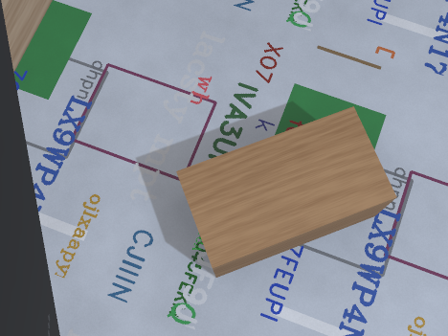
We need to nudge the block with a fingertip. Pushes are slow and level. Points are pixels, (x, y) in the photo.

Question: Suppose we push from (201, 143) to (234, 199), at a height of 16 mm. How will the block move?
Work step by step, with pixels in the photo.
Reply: In the photo, it goes mostly down.
The center of mass is at (282, 195).
The push's line passes left of the center of mass.
Pushing down, left of the center of mass, turns it counterclockwise.
Answer: It slides, and turns counterclockwise by about 20° (seen from above).
